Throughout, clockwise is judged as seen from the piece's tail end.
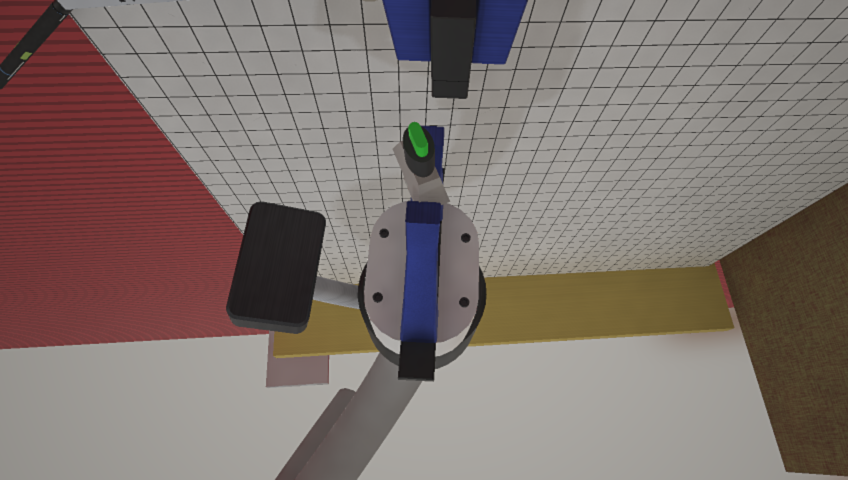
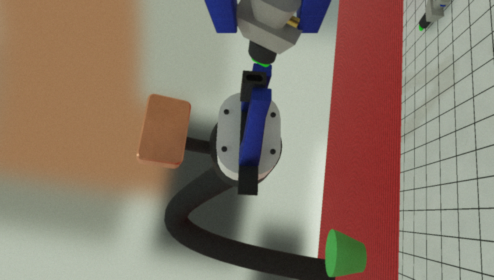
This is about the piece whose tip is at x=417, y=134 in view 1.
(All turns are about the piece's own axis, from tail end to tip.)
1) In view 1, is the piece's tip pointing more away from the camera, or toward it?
Toward

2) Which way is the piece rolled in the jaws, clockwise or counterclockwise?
Clockwise

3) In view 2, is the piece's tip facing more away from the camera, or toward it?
Away
